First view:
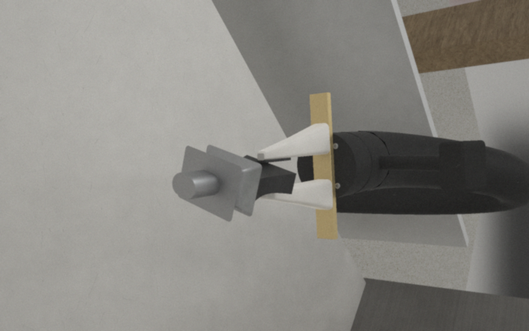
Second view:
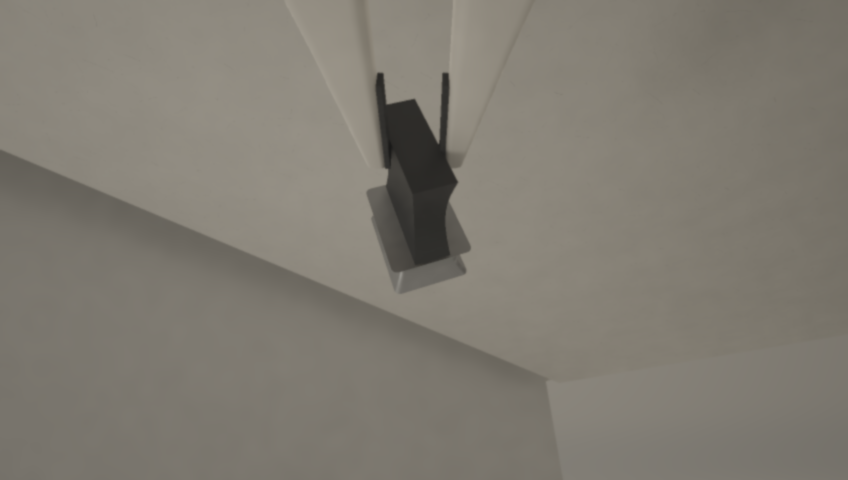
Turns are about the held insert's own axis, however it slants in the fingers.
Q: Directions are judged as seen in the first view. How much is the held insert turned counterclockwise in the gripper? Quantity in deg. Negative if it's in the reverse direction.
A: -18.6
